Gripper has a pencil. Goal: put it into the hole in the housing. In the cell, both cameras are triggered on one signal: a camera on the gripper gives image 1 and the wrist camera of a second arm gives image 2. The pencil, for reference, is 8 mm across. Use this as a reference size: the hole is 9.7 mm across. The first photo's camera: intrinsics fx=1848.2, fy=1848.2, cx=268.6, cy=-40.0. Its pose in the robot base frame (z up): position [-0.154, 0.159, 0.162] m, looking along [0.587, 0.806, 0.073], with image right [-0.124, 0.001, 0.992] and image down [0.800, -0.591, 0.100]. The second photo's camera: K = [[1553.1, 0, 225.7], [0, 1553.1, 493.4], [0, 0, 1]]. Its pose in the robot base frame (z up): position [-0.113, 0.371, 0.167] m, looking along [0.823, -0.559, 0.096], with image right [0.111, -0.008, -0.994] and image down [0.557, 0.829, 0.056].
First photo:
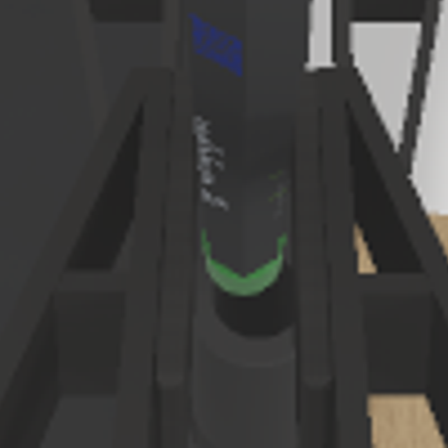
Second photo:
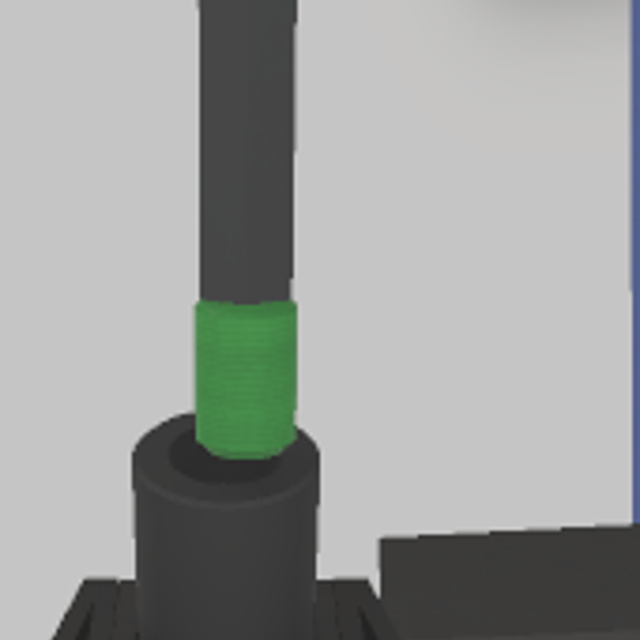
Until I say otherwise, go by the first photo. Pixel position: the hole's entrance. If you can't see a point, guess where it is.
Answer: (257, 295)

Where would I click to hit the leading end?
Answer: (243, 258)

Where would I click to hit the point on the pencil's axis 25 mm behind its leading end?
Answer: (244, 214)

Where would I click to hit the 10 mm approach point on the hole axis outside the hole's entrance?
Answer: (258, 260)

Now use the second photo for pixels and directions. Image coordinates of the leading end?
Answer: (245, 447)

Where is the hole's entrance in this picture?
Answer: (226, 452)

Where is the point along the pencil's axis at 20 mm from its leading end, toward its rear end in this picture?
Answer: (246, 195)

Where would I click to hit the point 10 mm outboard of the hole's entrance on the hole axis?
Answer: (226, 344)

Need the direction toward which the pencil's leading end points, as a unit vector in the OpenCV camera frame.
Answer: [0.00, 0.94, 0.35]

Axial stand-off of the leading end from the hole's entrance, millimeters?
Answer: 2 mm

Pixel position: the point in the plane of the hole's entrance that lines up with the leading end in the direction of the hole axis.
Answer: (245, 473)

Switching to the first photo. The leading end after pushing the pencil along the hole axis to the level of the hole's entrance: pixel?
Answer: (243, 266)

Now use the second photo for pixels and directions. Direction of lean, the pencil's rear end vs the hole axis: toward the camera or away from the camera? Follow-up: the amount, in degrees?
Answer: 12.4 deg away

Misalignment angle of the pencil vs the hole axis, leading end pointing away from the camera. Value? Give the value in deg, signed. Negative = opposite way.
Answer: -12.4

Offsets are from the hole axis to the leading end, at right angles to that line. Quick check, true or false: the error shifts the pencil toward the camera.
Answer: True

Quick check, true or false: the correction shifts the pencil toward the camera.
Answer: False

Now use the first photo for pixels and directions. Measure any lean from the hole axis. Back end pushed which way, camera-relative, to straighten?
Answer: Away from the camera.

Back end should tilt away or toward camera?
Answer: away
